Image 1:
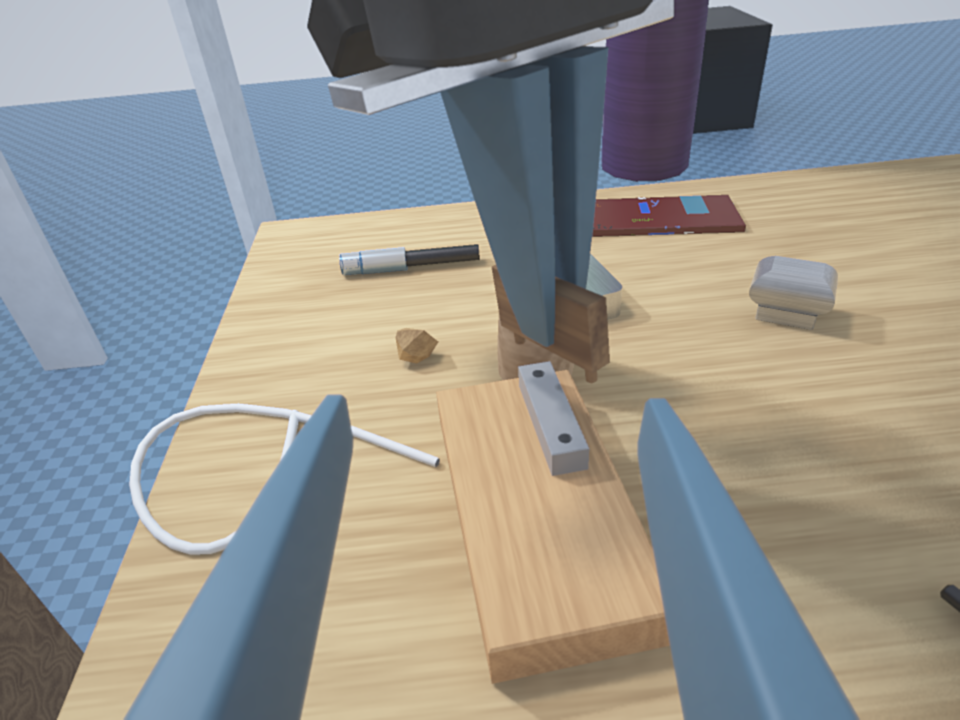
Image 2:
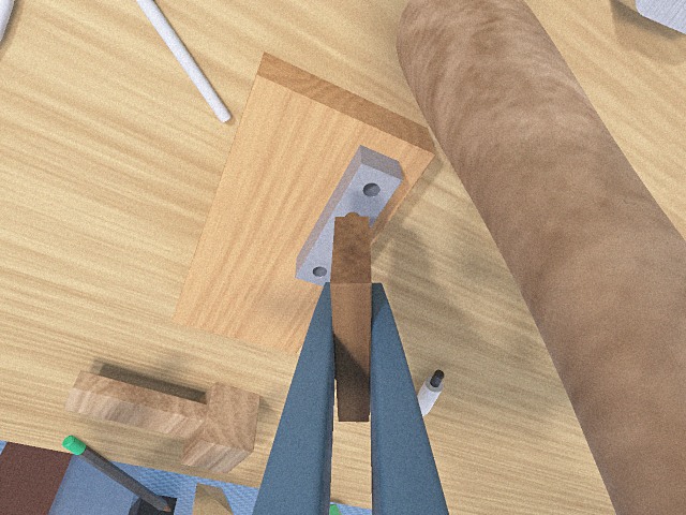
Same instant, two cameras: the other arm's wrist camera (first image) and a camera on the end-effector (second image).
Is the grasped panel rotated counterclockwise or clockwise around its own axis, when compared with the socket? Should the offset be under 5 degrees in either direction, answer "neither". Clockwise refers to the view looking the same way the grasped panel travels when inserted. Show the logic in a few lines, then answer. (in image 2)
Across its leading end, its midline runs from (346, 272) to (360, 272)
Matched to the socket, that would run from (347, 270) to (359, 275)
So it's rolled about 27° counterclockwise
So: Counterclockwise
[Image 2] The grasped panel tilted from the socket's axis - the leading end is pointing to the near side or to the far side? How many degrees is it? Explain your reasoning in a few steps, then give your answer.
If it were straight, the grasped panel would be seen about 46° from end-on
It's seen about 40° from end-on
Its back end leans 46 - 40 = 6° to the near side, so its leading end points to the far side
So: 6 degrees to the far side
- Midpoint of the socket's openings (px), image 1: (551, 403)
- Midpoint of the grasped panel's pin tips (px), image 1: (554, 360)
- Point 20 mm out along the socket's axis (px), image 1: (551, 361)
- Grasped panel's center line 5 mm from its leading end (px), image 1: (552, 349)
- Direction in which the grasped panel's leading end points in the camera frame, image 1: [0.16, 0.82, 0.55]
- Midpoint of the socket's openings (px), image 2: (343, 234)
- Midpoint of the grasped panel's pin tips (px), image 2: (353, 272)
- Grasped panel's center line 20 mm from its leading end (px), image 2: (352, 323)
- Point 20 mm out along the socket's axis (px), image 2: (344, 280)
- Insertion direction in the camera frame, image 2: [-0.02, -0.69, 0.72]
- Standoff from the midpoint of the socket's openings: 18.3 mm
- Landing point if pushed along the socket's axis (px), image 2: (351, 231)
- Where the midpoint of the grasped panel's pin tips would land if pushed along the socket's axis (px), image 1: (554, 399)
